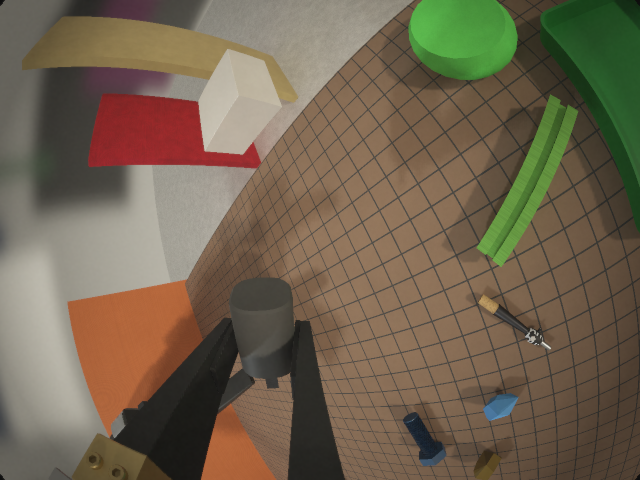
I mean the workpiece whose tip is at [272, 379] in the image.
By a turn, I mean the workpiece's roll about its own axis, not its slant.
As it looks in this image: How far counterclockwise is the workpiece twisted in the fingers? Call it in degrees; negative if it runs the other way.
9
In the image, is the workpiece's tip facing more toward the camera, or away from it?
Away
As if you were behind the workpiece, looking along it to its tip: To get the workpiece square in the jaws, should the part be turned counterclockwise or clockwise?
Clockwise
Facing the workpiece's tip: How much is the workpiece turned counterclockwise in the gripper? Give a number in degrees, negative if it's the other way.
-9
